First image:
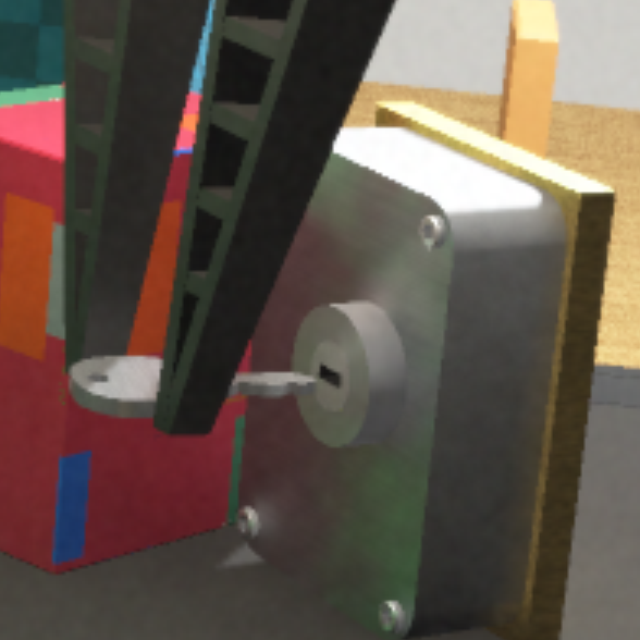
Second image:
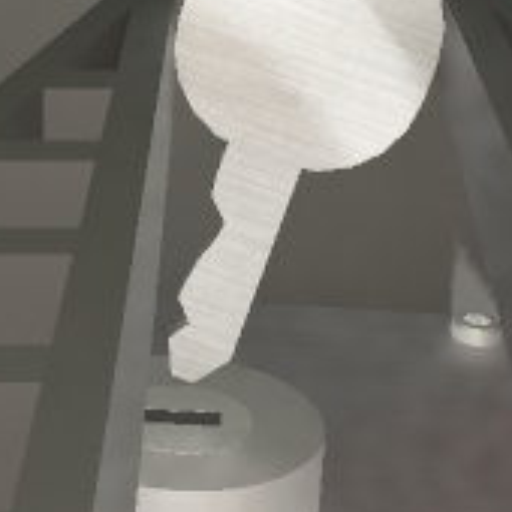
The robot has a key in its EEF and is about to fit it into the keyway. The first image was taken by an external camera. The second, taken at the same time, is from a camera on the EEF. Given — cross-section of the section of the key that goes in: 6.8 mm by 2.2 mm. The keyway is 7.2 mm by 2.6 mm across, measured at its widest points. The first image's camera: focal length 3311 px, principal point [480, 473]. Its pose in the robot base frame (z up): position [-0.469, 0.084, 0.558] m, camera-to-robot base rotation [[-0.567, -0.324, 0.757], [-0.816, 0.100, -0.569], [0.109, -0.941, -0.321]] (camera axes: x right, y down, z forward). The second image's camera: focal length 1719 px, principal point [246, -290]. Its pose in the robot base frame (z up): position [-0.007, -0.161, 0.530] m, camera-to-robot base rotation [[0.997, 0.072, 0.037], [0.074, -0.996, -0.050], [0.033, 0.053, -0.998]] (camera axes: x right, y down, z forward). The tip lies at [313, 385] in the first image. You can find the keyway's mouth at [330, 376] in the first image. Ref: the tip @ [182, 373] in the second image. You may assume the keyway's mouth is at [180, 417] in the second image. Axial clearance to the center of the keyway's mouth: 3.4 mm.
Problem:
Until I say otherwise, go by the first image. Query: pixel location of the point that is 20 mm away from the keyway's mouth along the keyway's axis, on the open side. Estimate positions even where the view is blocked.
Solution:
[233, 385]
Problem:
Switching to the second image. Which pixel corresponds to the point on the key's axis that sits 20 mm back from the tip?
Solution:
[260, 163]
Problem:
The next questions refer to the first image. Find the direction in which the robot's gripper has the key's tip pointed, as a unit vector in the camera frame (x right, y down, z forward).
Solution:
[0.94, -0.02, 0.34]
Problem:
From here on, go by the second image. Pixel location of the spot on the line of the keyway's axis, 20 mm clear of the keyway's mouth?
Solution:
[197, 194]
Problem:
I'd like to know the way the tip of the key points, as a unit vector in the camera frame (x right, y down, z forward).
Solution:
[-0.34, 0.94, 0.03]
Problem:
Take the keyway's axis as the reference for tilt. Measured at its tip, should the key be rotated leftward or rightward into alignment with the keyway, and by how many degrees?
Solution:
Rightward, 15.9°
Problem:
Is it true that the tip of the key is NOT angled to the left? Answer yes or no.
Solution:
no
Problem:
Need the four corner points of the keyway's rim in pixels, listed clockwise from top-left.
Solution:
[140, 408], [220, 413], [221, 427], [139, 422]
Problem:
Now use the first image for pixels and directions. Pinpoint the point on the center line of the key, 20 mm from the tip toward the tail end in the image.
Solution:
[204, 386]
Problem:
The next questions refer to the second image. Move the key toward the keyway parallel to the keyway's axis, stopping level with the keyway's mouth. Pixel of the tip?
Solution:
[179, 410]
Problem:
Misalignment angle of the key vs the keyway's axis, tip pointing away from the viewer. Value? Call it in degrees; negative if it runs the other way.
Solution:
-1.1
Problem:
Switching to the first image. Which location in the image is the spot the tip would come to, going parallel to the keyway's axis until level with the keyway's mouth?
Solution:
[329, 383]
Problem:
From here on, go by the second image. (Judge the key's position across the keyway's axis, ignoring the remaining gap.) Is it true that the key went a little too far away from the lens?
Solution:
Yes
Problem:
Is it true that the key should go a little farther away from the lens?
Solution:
No
